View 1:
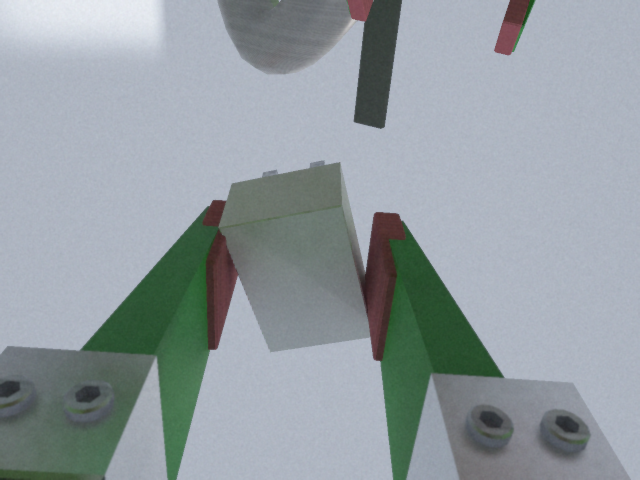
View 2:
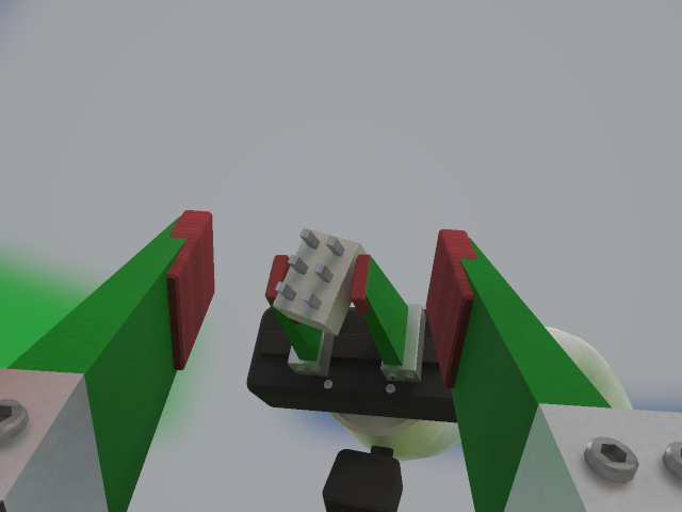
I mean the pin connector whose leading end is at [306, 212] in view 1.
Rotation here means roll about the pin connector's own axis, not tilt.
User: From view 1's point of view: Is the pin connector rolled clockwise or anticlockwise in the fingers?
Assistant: Anticlockwise
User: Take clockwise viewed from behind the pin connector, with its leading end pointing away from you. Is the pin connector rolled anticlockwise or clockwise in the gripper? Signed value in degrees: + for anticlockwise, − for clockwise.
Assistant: 17
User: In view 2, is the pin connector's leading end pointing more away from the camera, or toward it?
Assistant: Toward
